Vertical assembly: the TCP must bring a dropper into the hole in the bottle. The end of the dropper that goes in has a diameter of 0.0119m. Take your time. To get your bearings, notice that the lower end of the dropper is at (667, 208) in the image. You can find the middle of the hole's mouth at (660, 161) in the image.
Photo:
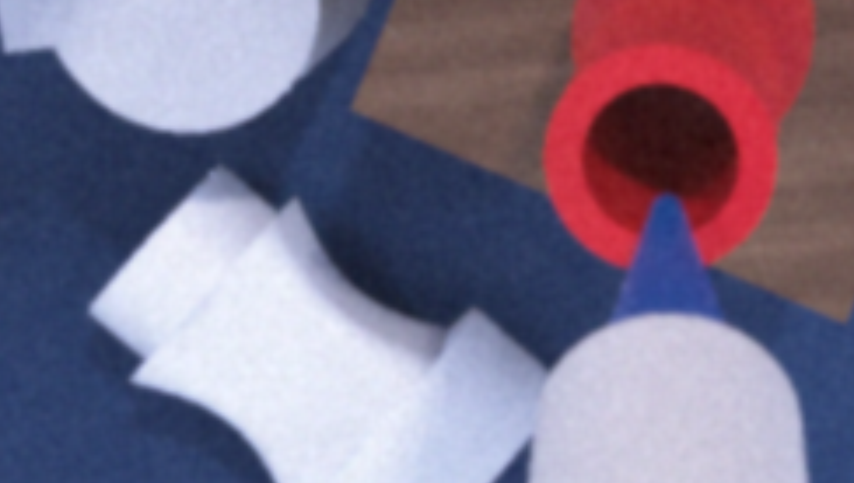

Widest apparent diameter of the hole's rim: 159 px
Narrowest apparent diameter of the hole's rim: 154 px
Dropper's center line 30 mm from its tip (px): (667, 399)
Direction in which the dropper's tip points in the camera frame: [-0.06, -0.47, 0.88]
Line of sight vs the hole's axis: 12°
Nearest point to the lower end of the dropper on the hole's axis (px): (659, 166)
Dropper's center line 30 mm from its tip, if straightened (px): (644, 310)
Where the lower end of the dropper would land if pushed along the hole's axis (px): (668, 203)

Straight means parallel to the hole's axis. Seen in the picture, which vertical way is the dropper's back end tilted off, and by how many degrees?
Down, 12°

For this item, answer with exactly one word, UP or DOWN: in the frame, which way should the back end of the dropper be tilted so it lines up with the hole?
UP

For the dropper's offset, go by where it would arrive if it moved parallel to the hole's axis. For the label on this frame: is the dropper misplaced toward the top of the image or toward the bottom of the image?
Bottom

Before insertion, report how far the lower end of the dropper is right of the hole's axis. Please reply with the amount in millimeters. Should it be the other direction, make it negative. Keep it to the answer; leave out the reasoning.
1

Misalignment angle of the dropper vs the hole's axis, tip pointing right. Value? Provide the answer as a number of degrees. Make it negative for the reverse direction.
-3
